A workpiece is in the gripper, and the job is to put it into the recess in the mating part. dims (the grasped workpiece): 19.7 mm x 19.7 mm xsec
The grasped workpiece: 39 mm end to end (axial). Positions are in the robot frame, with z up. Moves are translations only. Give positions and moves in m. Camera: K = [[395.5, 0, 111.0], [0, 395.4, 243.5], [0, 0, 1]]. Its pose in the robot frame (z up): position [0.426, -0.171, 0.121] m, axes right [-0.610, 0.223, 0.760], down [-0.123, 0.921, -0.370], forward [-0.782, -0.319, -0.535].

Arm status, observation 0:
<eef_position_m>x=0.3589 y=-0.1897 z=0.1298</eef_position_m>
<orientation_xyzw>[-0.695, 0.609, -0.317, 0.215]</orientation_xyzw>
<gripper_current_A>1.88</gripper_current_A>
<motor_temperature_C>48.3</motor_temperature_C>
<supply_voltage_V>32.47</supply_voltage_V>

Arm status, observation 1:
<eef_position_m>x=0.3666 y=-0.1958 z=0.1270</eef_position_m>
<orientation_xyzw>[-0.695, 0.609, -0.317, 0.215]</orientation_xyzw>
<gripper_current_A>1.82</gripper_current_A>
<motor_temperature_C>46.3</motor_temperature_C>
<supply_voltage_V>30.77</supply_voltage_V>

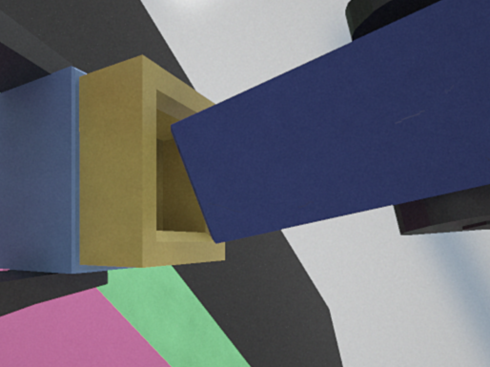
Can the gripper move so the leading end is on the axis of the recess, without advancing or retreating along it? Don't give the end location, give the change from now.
x=-0.0029 y=-0.0007 z=0.0003

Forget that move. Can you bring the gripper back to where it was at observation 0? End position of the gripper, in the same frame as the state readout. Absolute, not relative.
x=0.3589 y=-0.1897 z=0.1298
